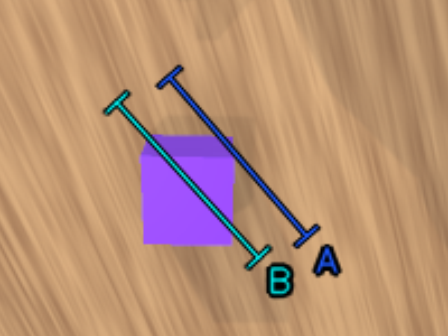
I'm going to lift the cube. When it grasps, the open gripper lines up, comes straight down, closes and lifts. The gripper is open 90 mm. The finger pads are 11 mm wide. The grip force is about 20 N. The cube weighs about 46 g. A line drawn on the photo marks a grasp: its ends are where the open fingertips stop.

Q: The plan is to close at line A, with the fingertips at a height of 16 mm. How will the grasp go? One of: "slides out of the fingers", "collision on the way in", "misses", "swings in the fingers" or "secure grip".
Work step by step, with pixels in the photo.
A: Open fingertips: (169, 77) and (306, 236)
Way in: clear.
The fingers overlap it by 21 mm from their tips.
They meet a corner or a slope.
That's too steep for friction to hold.
Answer: slides out of the fingers
